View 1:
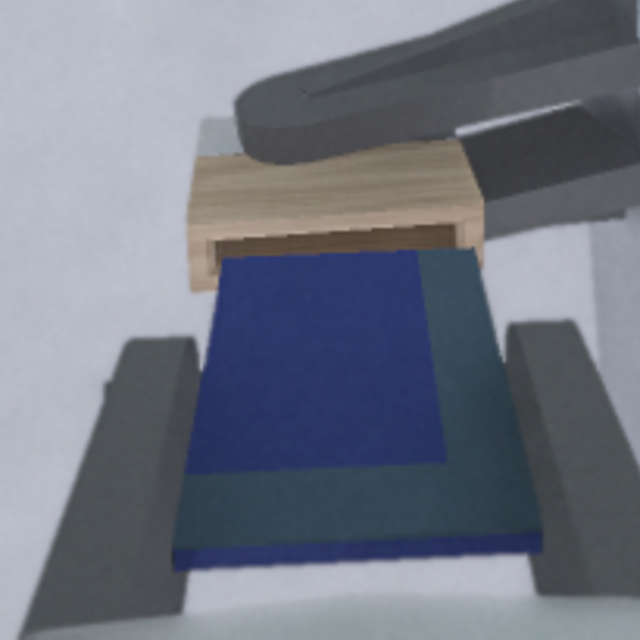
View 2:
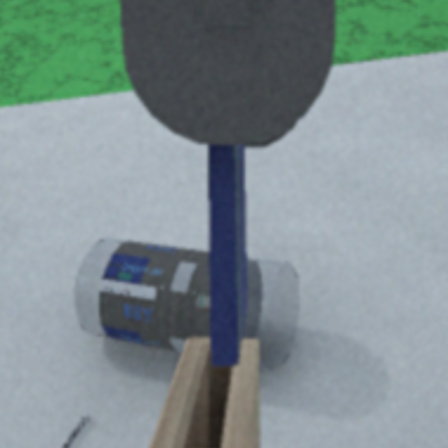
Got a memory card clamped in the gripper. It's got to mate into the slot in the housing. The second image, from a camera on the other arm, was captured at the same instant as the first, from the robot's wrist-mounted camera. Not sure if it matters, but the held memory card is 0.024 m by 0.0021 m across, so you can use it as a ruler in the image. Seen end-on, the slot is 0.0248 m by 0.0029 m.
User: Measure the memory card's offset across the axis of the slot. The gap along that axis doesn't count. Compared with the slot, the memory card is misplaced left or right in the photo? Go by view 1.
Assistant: Right

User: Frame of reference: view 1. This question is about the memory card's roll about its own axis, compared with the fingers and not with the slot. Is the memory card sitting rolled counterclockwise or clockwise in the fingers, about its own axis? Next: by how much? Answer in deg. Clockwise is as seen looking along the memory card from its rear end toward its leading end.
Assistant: 0°

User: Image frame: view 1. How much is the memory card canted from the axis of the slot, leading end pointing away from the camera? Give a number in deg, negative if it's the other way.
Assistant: 0

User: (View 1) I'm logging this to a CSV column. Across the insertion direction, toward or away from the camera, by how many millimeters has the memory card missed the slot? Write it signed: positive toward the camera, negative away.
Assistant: 2

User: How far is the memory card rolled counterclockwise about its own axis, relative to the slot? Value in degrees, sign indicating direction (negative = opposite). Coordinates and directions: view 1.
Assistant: 0

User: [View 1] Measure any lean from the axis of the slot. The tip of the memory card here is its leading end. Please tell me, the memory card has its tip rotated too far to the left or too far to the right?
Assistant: Too far to the right.

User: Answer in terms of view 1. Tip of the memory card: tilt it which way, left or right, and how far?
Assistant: 4° to the left
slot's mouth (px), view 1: (337, 248)
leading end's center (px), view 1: (349, 261)
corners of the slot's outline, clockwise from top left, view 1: (212, 244), (459, 225), (459, 252), (214, 270)
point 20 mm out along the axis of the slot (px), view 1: (353, 385)
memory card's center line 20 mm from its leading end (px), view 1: (354, 415)
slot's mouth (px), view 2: (212, 386)
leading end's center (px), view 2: (232, 330)
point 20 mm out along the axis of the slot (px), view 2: (210, 166)
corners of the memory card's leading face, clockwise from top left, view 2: (228, 304), (247, 303), (238, 367), (210, 367)
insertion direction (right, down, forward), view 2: [0.01, 1.00, 0.00]
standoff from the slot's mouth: 5 mm
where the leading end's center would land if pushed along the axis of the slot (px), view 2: (233, 390)
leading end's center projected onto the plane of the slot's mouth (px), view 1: (345, 230)
